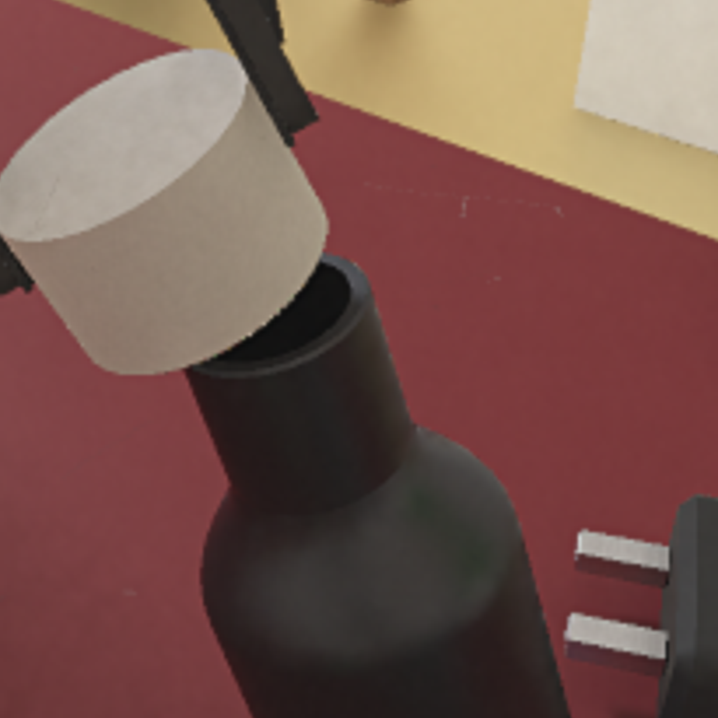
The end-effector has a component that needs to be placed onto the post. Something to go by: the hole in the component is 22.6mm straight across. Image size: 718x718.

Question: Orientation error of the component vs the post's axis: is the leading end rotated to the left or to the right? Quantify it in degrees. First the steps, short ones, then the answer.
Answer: Leading end at (202, 277)
10 mm back along its center line: (153, 202)
If it were straight, that would be at (170, 193)
The difference has a component of 18.4 px to the left
At about 10.43 px/mm, that's 18.4 / 10.43 = 1.8 mm
Its tail end leans asin(1.8 / 10) = 10° that way, so its leading end points to the right
Final answer: right, 10°
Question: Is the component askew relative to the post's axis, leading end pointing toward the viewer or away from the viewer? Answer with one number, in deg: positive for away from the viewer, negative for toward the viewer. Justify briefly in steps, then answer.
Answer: If it were straight, the component would be seen about 59° from end-on
It's seen about 59° from end-on
Its tail end leans 59 - 59 = 0°
Final answer: 0
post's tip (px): (269, 309)
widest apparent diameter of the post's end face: 197 px
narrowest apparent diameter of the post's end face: 106 px
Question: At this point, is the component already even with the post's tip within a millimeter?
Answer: no
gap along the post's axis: 6.1 mm
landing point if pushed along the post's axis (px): (220, 325)
